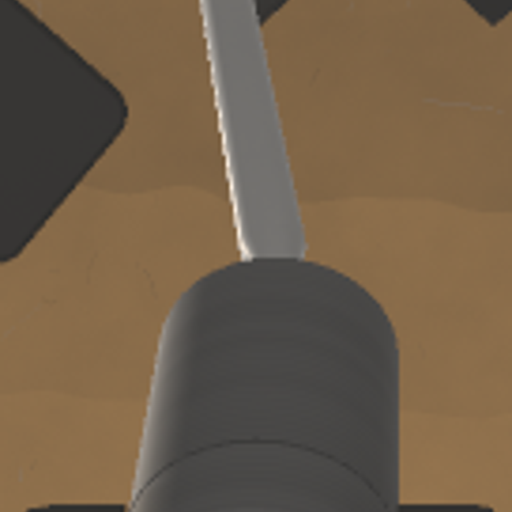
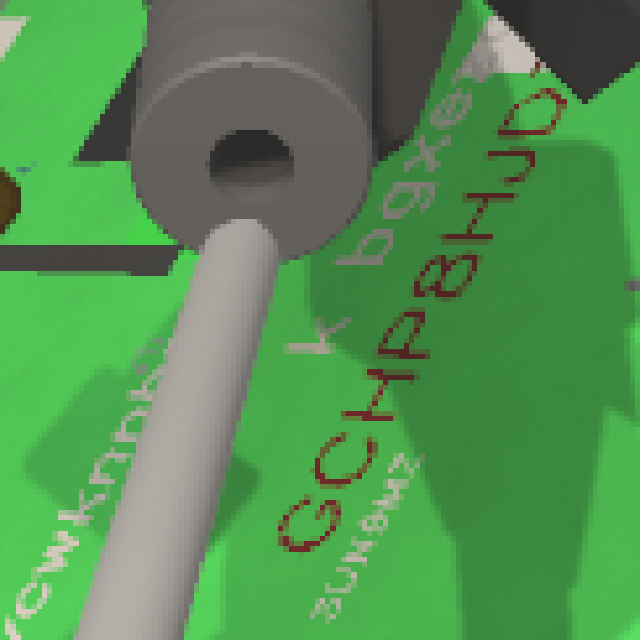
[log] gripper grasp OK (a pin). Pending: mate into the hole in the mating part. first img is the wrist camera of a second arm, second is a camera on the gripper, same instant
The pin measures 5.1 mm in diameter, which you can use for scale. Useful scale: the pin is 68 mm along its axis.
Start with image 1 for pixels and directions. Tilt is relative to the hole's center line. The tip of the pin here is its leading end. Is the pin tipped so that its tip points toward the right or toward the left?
Its tip points toward the right.
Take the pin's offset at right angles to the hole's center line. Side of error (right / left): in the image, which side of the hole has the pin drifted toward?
Left
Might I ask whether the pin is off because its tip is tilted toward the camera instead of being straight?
Yes
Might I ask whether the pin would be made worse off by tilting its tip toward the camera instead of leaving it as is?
Yes
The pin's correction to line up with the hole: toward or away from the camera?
Toward
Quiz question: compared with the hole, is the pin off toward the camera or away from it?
Away from it
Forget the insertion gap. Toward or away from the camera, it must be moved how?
Toward the camera
